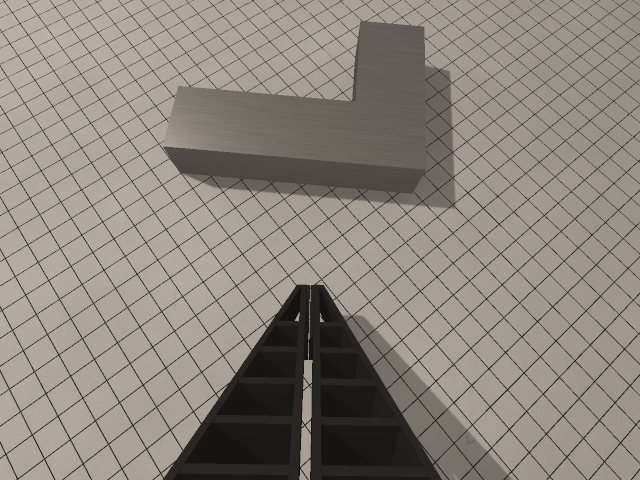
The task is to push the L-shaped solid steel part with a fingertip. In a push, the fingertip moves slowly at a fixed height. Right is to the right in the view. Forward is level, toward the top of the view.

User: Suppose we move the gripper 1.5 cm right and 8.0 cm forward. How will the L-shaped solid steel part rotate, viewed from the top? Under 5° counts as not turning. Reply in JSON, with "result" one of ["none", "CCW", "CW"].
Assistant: {"result": "CCW"}
